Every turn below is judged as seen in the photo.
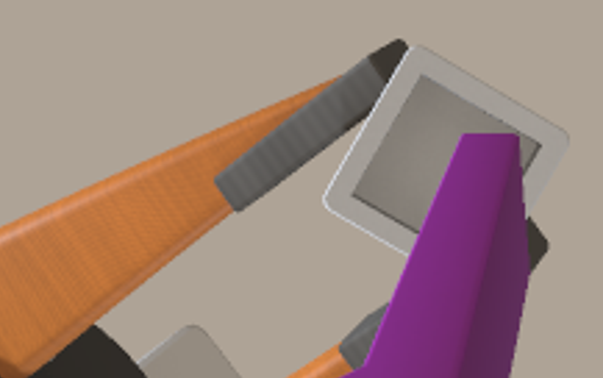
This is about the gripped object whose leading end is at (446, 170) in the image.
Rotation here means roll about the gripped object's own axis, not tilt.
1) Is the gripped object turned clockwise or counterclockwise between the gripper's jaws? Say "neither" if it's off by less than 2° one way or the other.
Counterclockwise
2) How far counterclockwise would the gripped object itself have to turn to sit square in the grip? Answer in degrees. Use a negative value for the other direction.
-24
